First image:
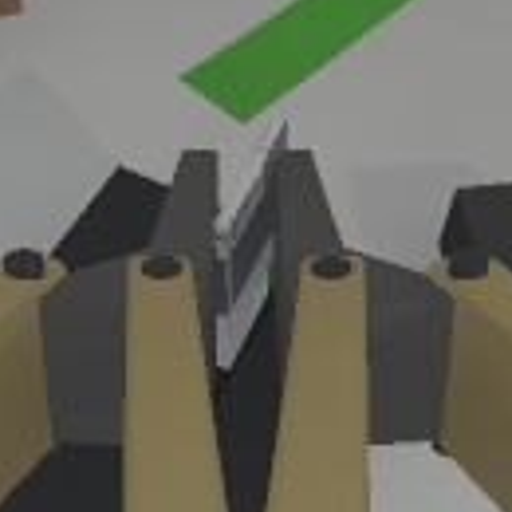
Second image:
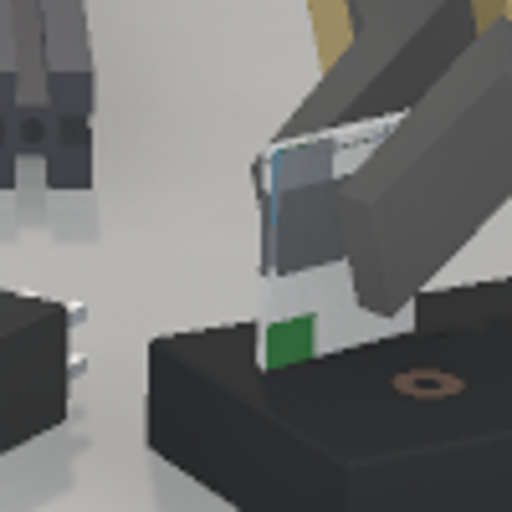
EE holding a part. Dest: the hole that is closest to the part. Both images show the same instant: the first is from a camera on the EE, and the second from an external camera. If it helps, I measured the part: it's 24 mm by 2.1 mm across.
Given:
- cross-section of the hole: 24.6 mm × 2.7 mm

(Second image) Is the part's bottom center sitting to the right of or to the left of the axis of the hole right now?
Left
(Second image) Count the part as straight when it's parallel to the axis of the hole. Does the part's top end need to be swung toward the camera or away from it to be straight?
The top end needs to be swung away from the camera.
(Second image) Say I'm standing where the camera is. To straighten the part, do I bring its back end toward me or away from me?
Away
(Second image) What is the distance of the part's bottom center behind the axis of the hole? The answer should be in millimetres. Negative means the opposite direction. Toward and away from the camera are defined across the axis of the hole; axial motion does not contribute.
-3
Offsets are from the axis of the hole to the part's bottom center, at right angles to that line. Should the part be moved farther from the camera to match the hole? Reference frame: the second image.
Yes
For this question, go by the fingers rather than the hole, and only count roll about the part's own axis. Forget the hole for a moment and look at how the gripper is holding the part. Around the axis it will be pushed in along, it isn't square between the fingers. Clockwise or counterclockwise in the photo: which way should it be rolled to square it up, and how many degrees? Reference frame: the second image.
counterclockwise, 21 degrees
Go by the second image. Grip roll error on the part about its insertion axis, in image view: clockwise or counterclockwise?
clockwise
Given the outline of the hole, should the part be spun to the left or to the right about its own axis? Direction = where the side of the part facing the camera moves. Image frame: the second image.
Left
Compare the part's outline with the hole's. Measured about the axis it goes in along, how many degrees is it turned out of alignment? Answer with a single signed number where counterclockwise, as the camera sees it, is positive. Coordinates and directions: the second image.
+3 degrees
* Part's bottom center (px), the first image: (251, 312)
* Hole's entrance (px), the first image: (241, 342)
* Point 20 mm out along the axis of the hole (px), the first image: (250, 272)
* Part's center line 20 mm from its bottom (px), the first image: (251, 229)
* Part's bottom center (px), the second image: (335, 347)
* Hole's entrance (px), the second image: (366, 347)
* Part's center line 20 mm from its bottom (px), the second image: (341, 212)
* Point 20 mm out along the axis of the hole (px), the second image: (373, 206)
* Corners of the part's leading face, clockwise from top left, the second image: (256, 365), (404, 324), (413, 330), (265, 371)
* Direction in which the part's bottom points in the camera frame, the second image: [-0.01, 0.84, 0.54]
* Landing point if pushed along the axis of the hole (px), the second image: (335, 355)
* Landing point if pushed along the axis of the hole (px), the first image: (251, 315)
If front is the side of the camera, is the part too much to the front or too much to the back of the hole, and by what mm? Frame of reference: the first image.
Too much to the back, 5 mm.
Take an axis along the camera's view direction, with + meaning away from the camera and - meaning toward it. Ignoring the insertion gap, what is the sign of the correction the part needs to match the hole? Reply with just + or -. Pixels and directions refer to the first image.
-
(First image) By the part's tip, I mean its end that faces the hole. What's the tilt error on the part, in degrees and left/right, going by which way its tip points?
5° right
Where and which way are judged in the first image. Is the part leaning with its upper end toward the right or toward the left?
Its upper end is leaning toward the left.
